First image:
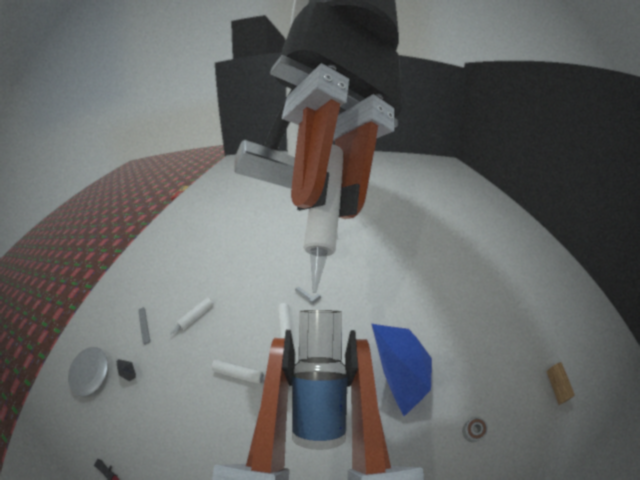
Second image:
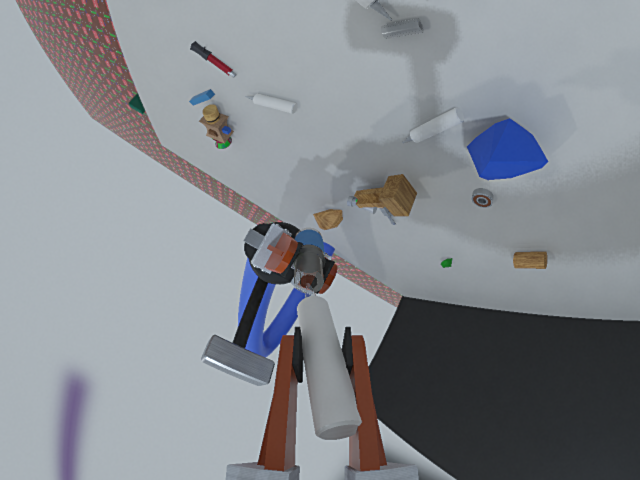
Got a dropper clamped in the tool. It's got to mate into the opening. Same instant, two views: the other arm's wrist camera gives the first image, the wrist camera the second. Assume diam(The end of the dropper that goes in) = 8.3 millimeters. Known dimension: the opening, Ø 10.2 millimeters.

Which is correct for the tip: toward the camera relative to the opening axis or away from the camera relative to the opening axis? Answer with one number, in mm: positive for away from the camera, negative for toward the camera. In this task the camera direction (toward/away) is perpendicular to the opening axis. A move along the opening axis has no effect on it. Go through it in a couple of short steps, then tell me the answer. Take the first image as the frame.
The first image: tip at (314, 292), opening at (320, 311)
The second image: tip at (308, 284), opening at (308, 282)
Let g be the gap along the axis, d the offset away from the first image's camera, and s the offset to the right in the first image
s ≈ -2.8 mm
In the first image it looks 8.1 mm out along the axis: 1.0 g - 0.08 d = 8.1
In the second image it looks 1.0 mm out along the axis: 0.57 g - 0.69 d + 0.44 s = 1.0
Solving: g = 8.4 mm, d = 3.7 mm
Final answer: +3.7
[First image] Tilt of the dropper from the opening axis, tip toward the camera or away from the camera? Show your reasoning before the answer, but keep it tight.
Tip at (314, 292)
50 mm back along its center line: (325, 194)
If it were straight, that would be at (316, 190)
The difference has a component of 3.4 px away from the camera
At about 1.04 px/mm, that's 3.4 / 1.04 = 3.3 mm
Its tail end leans asin(3.3 / 50) = 4° that way, so its tip points toward the camera
Final answer: Toward
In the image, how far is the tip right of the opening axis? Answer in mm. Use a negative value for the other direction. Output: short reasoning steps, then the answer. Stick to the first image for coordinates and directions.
Tip at (314, 292), opening at (320, 311)
Gap along the axis ≈ 8.4 mm
Pushed straight in, it lands at (313, 312)
Its miss has a component of 6.8 px left
Scale that way ≈ 2.44 px/mm
Offset = 6.8 / 2.44 = 2.8 mm
Final answer: -2.8
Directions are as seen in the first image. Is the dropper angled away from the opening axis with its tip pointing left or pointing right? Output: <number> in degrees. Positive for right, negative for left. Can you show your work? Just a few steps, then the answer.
Tip at (314, 292)
50 mm back along its center line: (325, 194)
If it were straight, that would be at (316, 190)
The difference has a component of 9.3 px right
At about 2.0 px/mm, that's 9.3 / 2.0 = 4.6 mm
Its tail end leans asin(4.6 / 50) = 5° that way, so its tip points left
Final answer: -5
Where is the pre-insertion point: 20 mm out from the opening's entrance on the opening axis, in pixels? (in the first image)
(321, 264)
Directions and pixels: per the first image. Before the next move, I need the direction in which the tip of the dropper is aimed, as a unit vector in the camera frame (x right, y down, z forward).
[-0.11, 0.90, -0.42]
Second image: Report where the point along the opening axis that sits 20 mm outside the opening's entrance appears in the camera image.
(308, 304)
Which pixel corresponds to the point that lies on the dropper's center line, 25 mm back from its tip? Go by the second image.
(314, 315)
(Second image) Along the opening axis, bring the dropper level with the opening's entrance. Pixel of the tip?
(308, 275)
